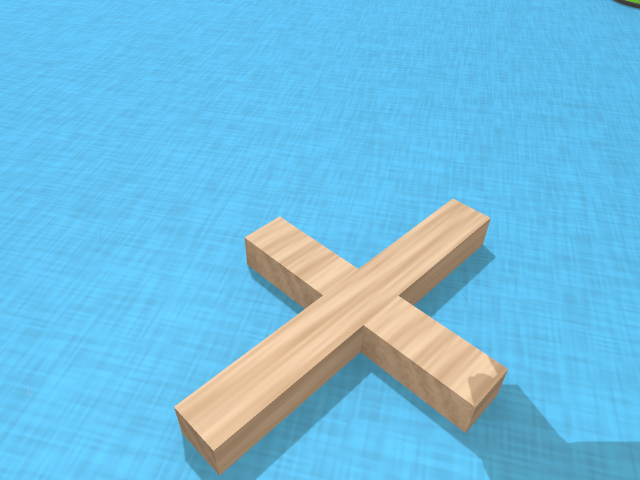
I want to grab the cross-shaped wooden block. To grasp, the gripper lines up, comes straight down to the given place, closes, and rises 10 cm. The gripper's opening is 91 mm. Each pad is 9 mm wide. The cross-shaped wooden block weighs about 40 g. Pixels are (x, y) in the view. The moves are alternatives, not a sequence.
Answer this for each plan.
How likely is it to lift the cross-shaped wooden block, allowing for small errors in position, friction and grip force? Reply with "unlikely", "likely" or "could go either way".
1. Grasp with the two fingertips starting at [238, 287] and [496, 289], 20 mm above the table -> unlikely
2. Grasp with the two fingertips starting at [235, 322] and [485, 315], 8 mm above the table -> likely
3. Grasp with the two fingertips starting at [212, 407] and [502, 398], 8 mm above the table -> unlikely
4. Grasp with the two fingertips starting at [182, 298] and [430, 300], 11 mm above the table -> likely
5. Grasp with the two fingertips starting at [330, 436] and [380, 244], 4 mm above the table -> likely
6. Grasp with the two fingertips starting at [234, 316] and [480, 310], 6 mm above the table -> likely
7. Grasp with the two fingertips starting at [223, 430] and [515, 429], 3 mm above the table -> unlikely
